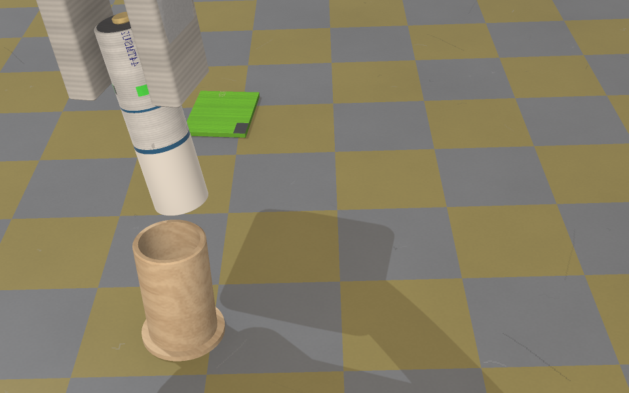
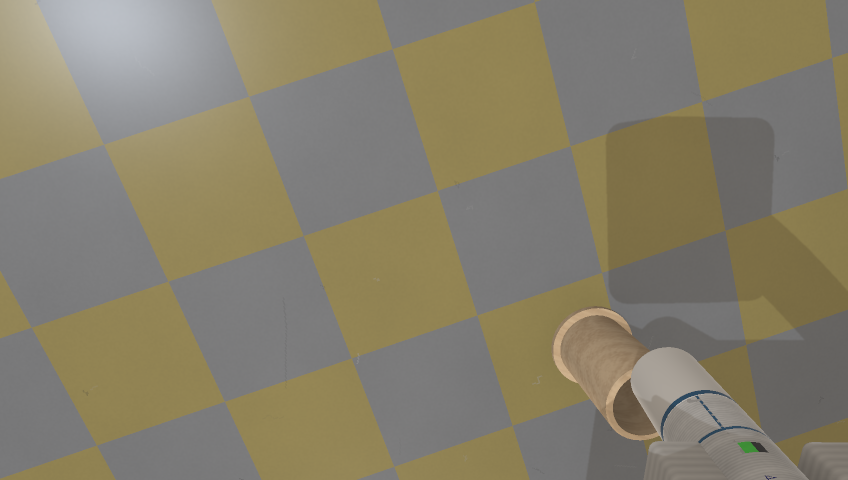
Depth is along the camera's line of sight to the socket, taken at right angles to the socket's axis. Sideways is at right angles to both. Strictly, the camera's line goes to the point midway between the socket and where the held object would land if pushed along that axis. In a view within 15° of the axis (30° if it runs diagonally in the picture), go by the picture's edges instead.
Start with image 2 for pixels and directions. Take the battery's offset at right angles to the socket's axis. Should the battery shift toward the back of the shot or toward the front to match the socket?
Toward the back
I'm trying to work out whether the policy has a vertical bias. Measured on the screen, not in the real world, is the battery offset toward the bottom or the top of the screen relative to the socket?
Top
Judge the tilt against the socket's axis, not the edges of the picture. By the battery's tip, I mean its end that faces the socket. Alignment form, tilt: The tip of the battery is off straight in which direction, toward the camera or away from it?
The tip is off straight by 7.5° away from the camera.
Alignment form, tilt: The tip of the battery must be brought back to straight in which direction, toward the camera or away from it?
The tip must be brought back 7.5° toward the camera.
